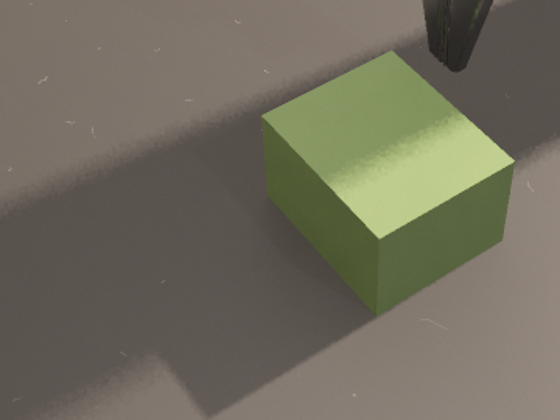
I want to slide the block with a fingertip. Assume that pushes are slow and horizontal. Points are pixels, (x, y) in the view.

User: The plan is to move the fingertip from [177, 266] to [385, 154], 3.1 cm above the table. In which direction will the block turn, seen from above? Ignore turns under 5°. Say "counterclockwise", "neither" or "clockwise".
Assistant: neither
